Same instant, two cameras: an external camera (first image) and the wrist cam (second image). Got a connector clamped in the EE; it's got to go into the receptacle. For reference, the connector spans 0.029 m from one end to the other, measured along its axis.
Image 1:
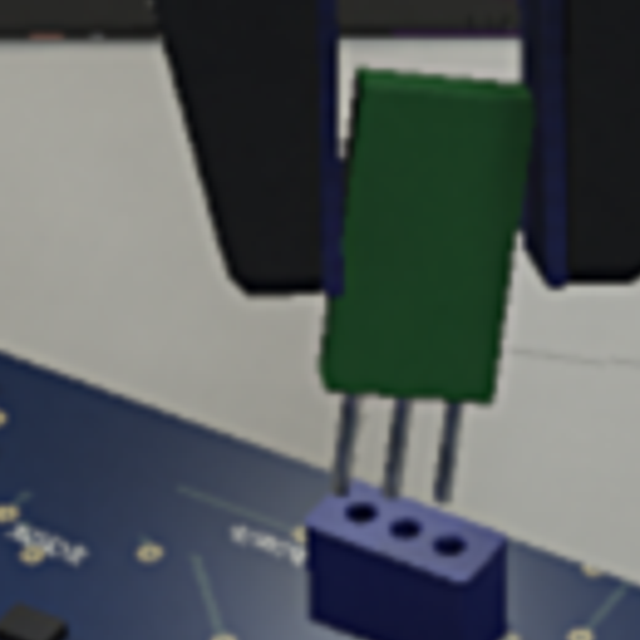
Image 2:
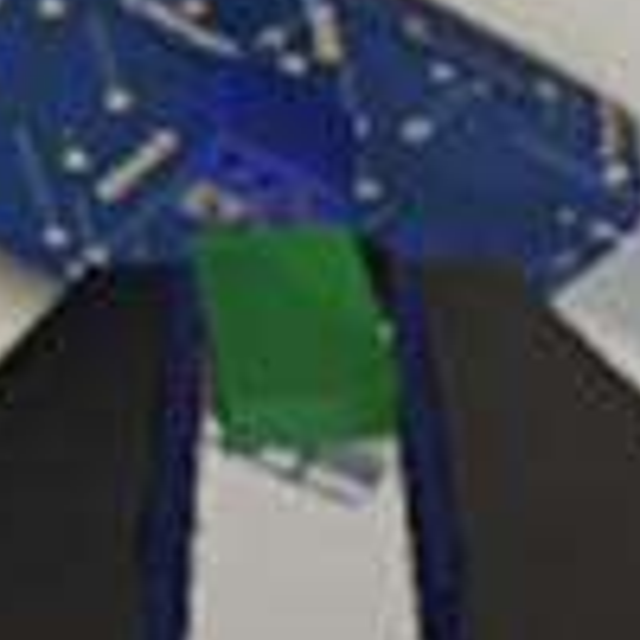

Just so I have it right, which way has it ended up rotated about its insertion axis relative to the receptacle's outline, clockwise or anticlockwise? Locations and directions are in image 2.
Anticlockwise
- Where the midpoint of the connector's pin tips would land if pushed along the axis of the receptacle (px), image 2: (257, 177)
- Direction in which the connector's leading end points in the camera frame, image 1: [-0.16, 0.93, 0.33]
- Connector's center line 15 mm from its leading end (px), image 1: (418, 288)
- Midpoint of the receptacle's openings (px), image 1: (405, 528)
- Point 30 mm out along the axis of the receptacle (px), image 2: (248, 502)
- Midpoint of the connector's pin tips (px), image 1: (390, 497)
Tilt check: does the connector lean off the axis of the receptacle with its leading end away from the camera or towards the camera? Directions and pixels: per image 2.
Away
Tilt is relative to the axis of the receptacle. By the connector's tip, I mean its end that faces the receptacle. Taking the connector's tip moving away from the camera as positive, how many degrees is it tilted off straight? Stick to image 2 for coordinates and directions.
19°
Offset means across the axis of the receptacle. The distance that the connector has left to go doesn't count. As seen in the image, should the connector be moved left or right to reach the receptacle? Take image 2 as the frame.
Right
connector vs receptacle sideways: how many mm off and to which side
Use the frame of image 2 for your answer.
0.9 mm, left
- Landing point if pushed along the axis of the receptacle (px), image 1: (391, 523)
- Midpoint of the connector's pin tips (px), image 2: (256, 200)
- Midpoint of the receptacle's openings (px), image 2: (269, 183)
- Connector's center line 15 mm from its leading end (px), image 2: (282, 305)
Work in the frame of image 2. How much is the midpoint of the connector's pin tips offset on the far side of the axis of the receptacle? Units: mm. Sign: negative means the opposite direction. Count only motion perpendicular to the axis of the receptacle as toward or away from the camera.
-0.6
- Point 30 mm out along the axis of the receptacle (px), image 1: (393, 168)
